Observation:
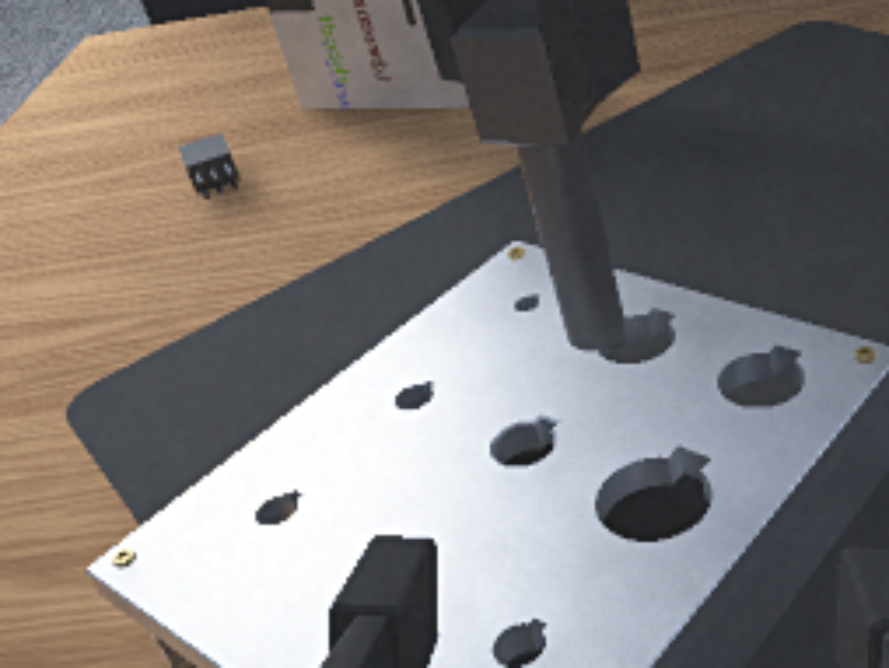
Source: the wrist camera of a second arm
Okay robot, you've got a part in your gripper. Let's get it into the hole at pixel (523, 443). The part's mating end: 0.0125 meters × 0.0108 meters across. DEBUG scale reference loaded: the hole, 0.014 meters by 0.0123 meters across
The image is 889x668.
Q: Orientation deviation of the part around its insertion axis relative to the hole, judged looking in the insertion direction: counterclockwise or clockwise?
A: counterclockwise
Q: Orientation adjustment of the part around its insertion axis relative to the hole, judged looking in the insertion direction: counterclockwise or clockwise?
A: clockwise
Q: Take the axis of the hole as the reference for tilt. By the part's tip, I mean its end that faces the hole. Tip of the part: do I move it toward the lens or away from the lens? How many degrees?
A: Toward the lens, 2°
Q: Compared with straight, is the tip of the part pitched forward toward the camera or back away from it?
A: The tip is pitched back away from the camera.
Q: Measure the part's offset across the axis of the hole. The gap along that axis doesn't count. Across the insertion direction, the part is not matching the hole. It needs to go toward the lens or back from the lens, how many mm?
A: Back from the lens, 4.5 mm.
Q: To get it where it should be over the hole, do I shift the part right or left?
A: left
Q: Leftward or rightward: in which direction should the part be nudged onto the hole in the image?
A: Leftward
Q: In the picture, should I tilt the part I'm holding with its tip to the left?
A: Yes
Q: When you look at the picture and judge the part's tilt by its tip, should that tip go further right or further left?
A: The tip should go further left.
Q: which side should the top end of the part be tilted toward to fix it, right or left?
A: right
